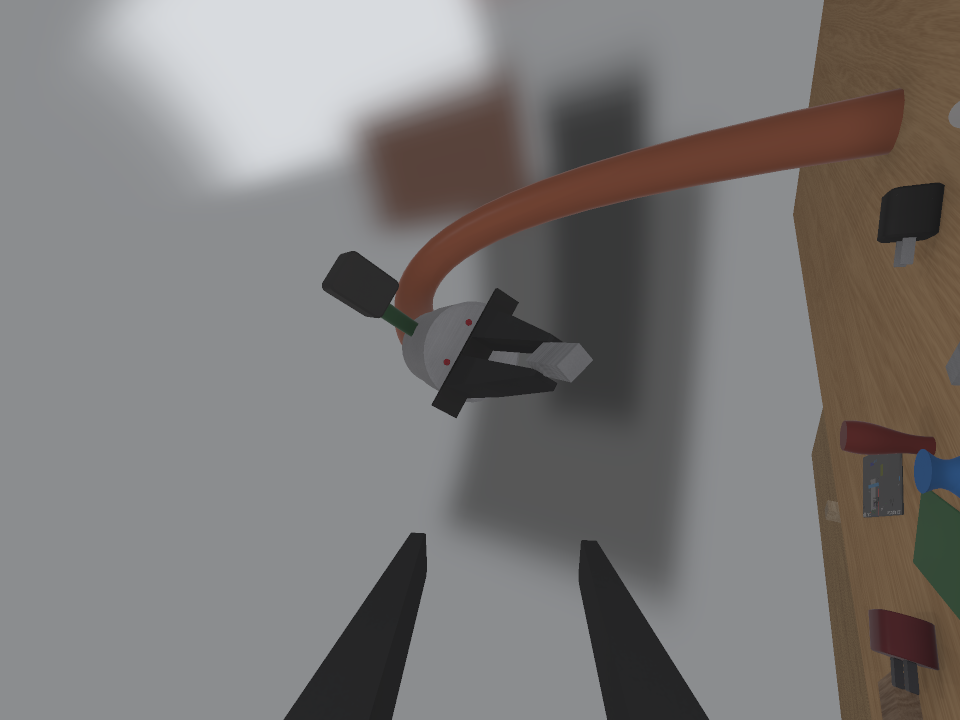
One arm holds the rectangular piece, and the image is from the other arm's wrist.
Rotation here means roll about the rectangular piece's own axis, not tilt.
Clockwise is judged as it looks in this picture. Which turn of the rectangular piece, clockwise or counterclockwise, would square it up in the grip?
Counterclockwise
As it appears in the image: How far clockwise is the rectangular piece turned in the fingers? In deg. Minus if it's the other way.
17
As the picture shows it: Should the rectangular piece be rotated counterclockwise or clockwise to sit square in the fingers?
Counterclockwise
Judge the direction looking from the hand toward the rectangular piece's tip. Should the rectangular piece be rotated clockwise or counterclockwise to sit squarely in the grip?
Clockwise
